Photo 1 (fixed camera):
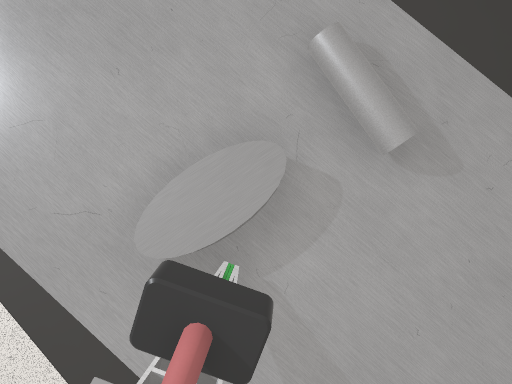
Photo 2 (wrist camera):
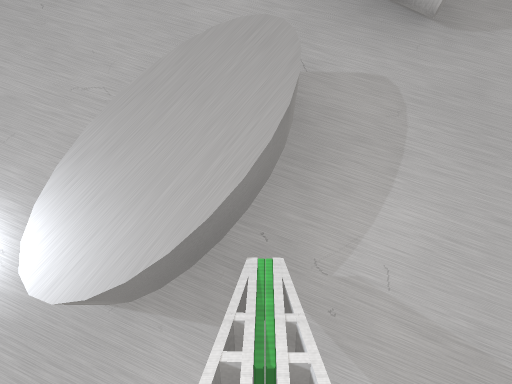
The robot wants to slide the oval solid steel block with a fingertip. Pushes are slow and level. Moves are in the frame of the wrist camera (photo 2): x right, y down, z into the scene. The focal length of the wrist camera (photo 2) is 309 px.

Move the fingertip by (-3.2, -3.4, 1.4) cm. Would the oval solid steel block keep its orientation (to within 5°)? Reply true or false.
false

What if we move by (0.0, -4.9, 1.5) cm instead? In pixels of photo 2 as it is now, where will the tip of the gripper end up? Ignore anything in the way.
(264, 137)
